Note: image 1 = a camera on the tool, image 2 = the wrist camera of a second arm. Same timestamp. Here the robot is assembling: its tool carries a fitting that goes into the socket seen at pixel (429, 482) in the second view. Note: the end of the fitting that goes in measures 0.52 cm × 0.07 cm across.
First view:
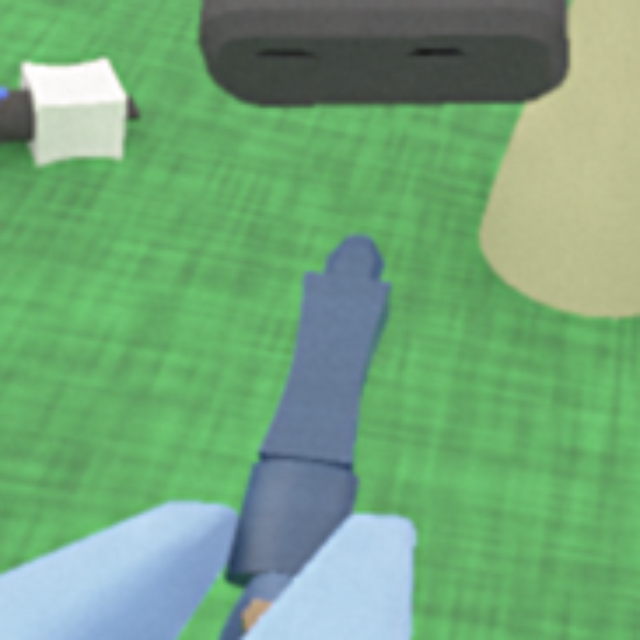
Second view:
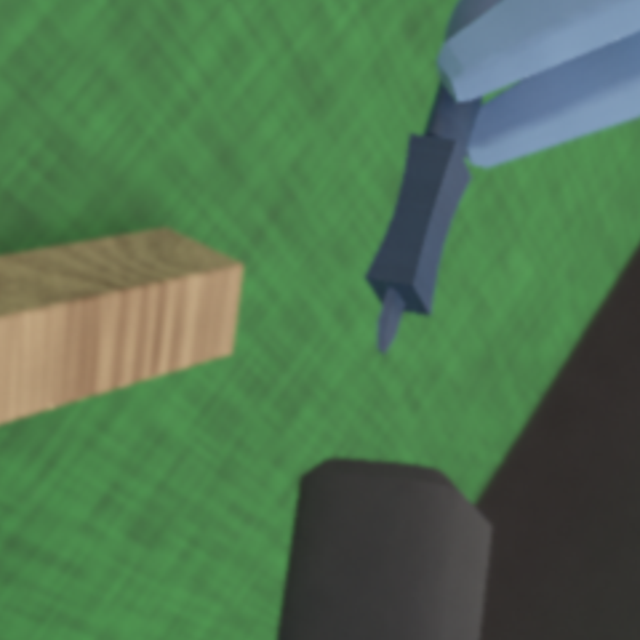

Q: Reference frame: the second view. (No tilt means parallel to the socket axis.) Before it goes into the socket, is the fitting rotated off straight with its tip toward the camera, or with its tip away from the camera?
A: It's rotated with its tip toward the camera.
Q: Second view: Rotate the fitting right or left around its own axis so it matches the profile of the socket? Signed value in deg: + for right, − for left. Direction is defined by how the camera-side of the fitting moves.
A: 6
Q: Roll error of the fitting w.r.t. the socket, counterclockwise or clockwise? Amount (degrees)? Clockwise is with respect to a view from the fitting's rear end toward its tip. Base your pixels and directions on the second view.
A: 6° clockwise
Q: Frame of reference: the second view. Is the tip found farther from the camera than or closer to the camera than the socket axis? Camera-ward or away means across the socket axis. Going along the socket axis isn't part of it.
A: Farther
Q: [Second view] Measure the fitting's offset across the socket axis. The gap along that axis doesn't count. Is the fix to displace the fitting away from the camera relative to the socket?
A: No
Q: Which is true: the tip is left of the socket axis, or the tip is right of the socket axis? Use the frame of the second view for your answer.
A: Left
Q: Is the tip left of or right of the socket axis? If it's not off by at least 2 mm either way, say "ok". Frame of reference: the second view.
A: Left
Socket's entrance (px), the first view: (437, 52)
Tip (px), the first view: (361, 235)
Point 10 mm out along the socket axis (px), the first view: (435, 140)
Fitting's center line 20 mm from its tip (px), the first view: (318, 420)
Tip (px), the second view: (381, 351)
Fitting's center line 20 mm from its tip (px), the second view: (429, 194)
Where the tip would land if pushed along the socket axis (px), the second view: (363, 487)
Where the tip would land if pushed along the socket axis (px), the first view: (367, 103)
